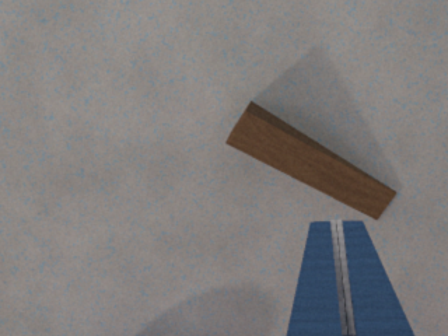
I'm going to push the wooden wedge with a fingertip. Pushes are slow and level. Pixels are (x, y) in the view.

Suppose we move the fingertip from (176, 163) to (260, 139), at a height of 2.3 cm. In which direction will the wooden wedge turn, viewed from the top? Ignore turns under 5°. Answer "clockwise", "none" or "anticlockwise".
clockwise
